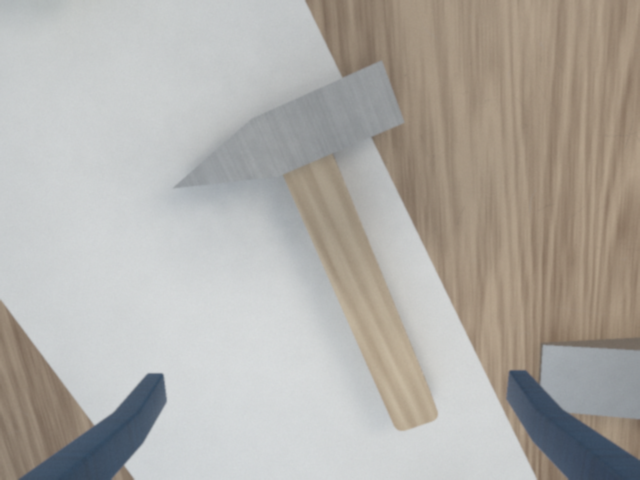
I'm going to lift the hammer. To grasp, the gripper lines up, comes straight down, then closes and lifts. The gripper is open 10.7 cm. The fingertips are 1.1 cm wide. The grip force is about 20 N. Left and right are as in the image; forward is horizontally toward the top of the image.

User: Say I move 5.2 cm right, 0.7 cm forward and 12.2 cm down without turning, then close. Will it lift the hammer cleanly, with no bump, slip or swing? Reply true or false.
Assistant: false
